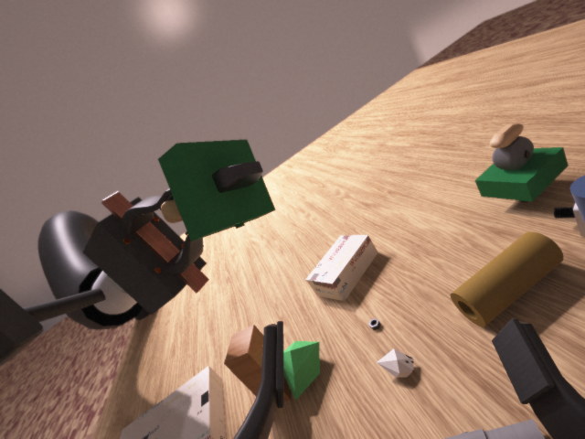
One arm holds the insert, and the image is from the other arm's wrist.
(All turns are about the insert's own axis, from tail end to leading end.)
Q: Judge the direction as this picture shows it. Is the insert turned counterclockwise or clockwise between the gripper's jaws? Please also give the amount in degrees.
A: clockwise, 20°

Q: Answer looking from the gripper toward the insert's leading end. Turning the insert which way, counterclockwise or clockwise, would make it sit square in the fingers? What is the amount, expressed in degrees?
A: clockwise, 20°
